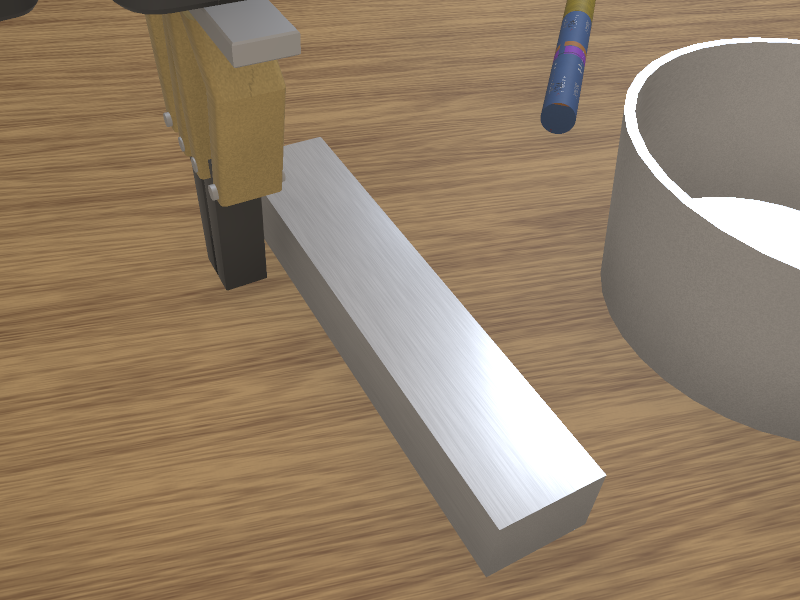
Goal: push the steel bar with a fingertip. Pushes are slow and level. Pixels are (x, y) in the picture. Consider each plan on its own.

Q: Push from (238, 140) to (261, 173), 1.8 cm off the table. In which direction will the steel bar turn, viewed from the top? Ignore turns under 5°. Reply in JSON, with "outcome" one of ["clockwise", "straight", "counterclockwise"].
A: {"outcome": "straight"}

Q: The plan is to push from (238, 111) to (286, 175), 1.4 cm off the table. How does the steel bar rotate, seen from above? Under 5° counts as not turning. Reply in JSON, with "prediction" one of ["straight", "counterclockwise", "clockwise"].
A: {"prediction": "straight"}

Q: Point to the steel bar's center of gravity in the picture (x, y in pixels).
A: (387, 314)

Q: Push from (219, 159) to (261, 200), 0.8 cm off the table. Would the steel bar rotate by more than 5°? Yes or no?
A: No

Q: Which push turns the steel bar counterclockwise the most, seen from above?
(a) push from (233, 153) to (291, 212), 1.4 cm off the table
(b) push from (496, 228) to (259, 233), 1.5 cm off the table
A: (b)

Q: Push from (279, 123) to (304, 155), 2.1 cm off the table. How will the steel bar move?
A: It slides along with almost no turn.

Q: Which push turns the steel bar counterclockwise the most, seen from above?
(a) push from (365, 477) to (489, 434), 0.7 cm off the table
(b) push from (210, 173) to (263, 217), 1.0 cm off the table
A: (a)
